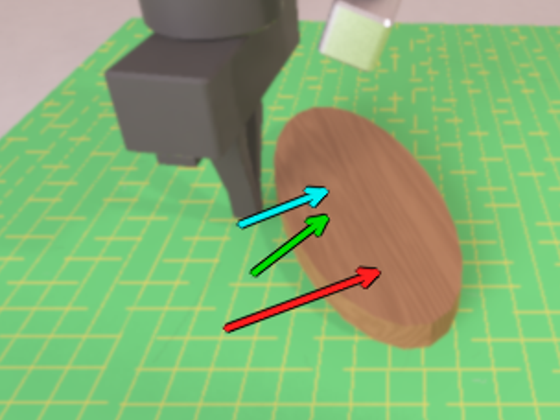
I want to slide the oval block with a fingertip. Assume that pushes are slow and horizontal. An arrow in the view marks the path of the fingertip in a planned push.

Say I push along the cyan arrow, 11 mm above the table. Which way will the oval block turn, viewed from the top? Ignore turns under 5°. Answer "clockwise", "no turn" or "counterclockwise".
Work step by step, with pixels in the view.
The push goes from [241, 224] to [323, 191].
In the view, it goes mostly right.
The center of mass is at [358, 200].
The push's line passes above the center of mass.
Pushing right, above the center of mass, turns it clockwise.
Answer: clockwise
